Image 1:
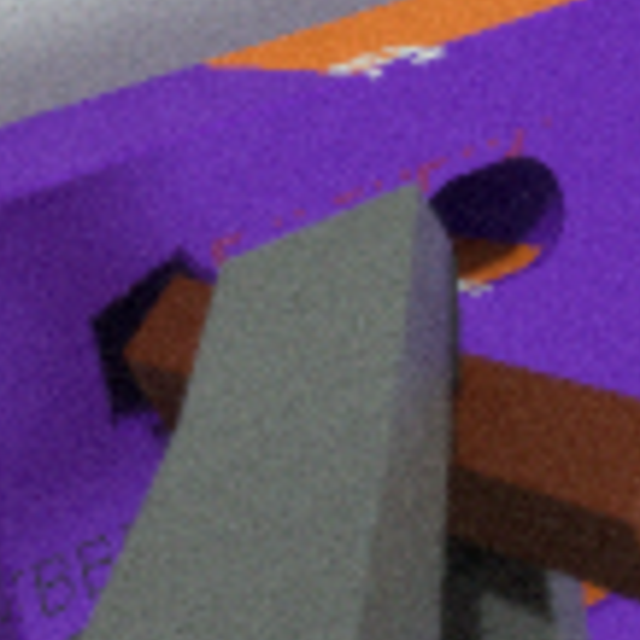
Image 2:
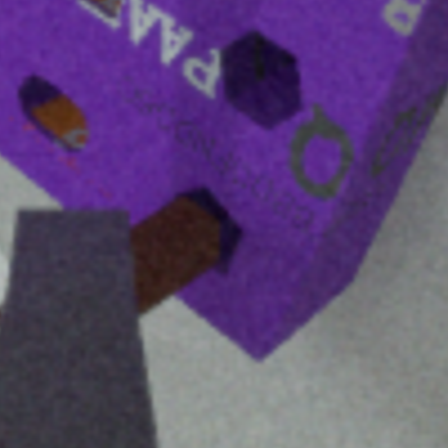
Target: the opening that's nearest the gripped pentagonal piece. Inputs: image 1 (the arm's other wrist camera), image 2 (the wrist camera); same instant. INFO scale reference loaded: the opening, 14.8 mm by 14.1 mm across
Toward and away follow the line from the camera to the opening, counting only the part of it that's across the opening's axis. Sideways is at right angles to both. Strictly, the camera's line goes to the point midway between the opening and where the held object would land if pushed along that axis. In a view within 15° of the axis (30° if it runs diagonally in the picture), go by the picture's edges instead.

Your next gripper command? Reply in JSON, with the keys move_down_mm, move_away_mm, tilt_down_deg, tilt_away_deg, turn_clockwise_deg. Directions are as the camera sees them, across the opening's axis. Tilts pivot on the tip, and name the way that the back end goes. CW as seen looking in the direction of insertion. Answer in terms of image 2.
{"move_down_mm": 0.6, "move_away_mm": -0.3, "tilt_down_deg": 1, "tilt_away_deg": 2, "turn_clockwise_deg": 19}
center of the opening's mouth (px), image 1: [173, 350]
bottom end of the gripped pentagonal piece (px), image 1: [190, 350]
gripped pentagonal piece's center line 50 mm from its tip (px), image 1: [572, 468]
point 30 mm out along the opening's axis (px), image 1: [374, 400]
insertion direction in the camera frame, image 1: [-0.58, 0.06, 0.82]
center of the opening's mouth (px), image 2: [202, 229]
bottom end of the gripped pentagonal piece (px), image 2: [193, 231]
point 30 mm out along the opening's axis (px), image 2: [80, 313]
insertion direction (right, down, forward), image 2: [0.66, -0.29, 0.70]
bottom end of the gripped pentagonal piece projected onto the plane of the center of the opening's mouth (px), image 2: [199, 227]
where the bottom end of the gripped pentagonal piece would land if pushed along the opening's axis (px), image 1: [180, 347]

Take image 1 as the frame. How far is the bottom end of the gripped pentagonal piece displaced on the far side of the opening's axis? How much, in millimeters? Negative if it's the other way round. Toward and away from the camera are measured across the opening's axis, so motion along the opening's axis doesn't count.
0.5
